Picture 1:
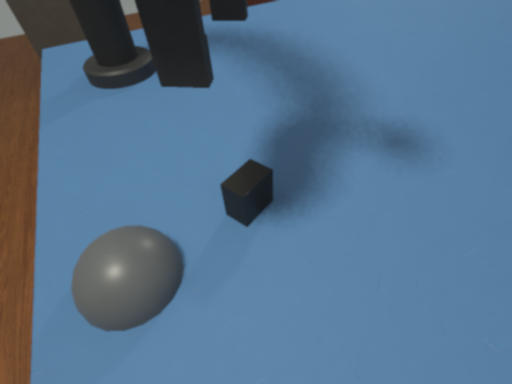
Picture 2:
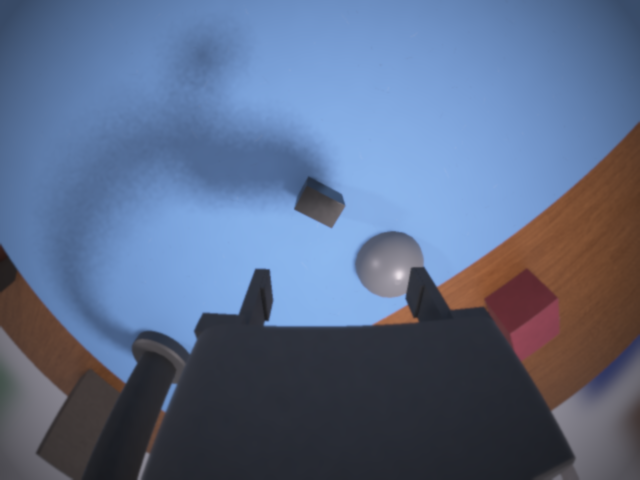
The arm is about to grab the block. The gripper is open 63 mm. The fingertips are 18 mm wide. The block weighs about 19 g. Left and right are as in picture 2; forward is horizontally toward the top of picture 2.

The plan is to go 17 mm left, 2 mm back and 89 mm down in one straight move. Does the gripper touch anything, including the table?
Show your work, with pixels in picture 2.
Path of the gripper's tip: [341, 284] to [309, 219]
Height above the table: 122 mm to 32 mm
Nothing is in the way.
Answer: No
